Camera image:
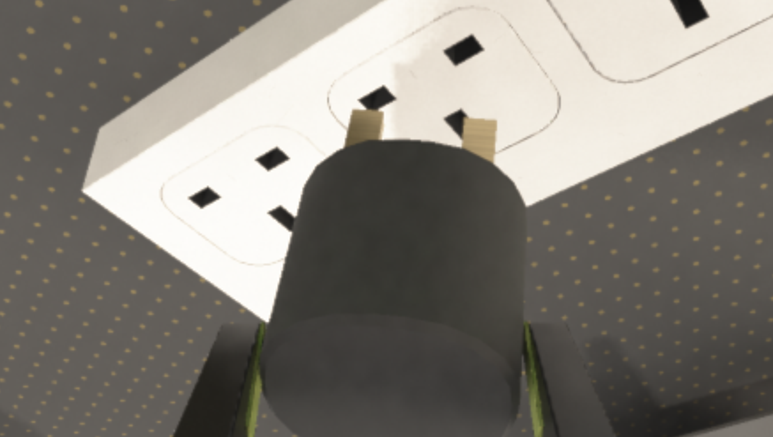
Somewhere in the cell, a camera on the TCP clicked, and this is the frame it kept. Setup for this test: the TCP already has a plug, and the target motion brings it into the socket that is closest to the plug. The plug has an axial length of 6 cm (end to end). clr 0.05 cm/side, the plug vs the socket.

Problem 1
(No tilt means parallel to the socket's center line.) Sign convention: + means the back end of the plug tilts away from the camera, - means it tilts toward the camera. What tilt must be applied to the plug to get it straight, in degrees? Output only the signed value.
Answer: +2.3

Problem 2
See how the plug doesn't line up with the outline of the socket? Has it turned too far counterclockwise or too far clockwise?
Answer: clockwise

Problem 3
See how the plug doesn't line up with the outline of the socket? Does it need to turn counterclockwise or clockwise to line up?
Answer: counterclockwise

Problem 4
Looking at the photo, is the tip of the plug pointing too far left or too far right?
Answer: It's pointing too far right.

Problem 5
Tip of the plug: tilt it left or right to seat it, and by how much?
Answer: Left by 6.3°

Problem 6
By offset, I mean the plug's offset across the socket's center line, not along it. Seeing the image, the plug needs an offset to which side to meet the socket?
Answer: The right

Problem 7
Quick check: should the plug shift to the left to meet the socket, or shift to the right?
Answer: It should shift to the right.

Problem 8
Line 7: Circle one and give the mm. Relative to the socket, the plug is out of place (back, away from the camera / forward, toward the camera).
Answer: Forward, toward the camera, 1.4 mm
